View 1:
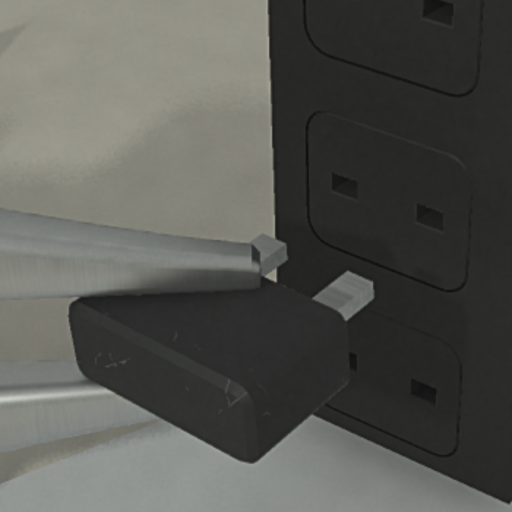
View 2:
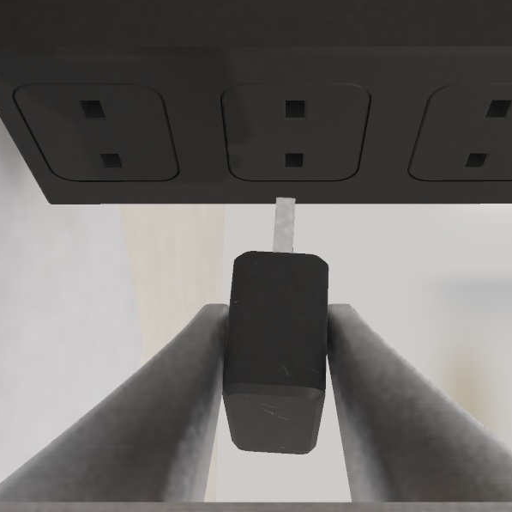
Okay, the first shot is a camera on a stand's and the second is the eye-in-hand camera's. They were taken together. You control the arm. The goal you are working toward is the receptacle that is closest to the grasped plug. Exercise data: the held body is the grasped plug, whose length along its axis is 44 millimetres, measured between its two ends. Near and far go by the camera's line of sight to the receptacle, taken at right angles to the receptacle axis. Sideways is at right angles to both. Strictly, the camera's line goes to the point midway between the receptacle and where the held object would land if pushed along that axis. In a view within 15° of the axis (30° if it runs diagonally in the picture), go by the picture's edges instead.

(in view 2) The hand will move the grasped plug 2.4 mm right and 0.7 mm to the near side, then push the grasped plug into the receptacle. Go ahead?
No. Swing the grasped plug's rear end 3° right and 3° to the far side, pivoting on its leading end. Then make that move, and push it straight in.
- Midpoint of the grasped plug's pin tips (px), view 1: (318, 264)
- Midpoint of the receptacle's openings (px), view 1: (385, 202)
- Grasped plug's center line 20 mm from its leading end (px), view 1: (250, 314)
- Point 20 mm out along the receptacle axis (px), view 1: (328, 243)
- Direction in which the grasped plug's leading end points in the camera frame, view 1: [0.54, -0.46, 0.70]
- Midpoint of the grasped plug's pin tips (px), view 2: (285, 229)
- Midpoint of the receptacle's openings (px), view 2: (294, 137)
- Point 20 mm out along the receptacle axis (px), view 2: (295, 210)
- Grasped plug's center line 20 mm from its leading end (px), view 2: (280, 311)
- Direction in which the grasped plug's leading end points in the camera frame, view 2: [0.06, -0.85, 0.52]
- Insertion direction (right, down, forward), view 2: [0.00, -0.88, 0.48]
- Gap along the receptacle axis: 24.4 mm
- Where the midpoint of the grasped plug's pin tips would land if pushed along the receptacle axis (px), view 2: (284, 138)
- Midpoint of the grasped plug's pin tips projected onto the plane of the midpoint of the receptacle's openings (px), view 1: (388, 212)
